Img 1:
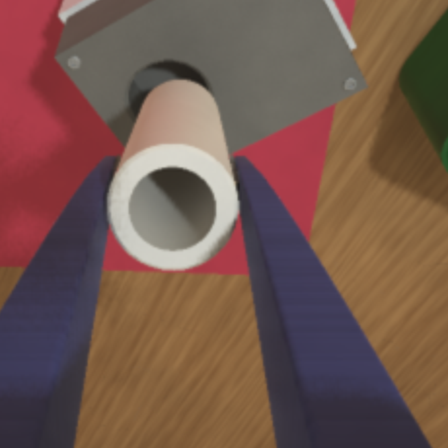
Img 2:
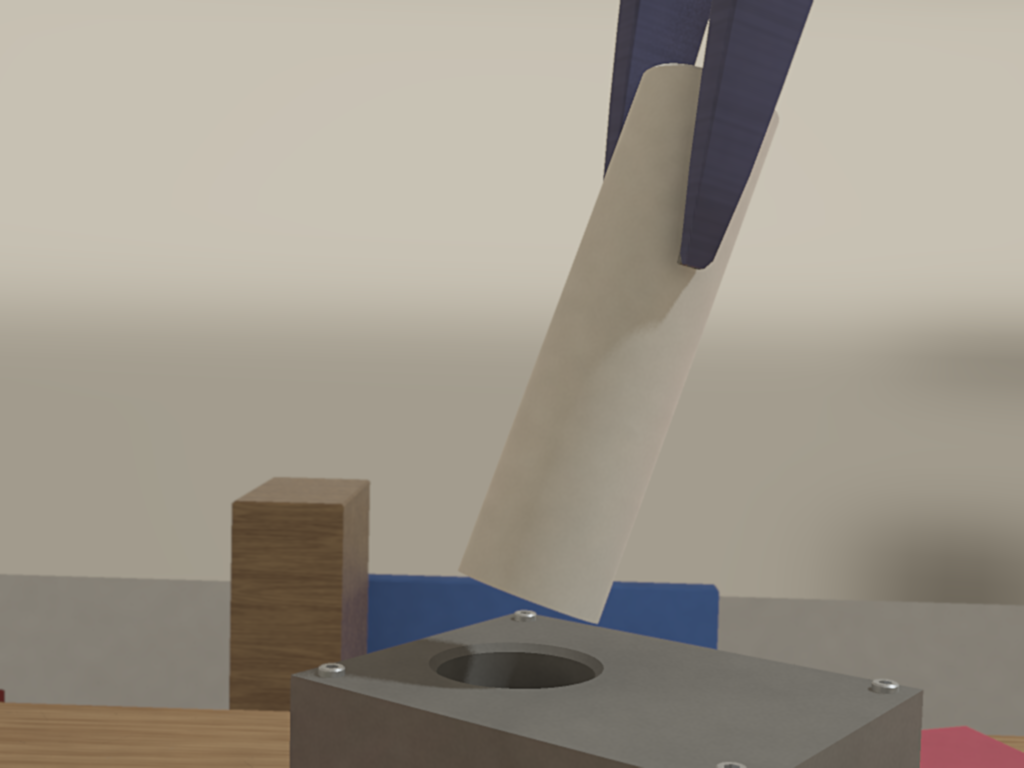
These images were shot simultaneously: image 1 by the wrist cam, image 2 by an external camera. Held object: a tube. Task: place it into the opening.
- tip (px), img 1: (179, 118)
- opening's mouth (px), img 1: (168, 99)
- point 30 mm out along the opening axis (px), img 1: (168, 142)
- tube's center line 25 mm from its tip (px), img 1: (178, 132)
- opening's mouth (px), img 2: (516, 664)
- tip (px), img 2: (527, 596)
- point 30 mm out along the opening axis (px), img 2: (520, 515)
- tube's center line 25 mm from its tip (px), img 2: (571, 477)
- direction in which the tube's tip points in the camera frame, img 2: [-0.35, 0.93, -0.10]
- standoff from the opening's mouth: 15 mm
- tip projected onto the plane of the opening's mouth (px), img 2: (525, 669)
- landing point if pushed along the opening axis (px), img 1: (179, 99)
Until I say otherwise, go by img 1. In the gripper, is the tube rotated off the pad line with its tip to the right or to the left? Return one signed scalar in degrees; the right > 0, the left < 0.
1
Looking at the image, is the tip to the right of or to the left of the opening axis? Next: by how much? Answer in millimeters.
4 mm right
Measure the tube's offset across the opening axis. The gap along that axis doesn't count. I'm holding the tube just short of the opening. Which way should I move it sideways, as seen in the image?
Left.
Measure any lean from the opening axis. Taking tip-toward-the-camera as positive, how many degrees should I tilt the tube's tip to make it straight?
21 degrees
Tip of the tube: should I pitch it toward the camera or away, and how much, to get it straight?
Toward, 21°
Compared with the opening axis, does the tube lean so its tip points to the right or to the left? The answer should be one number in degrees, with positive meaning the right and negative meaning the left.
1
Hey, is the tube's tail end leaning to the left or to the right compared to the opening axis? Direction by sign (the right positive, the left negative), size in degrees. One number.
-1
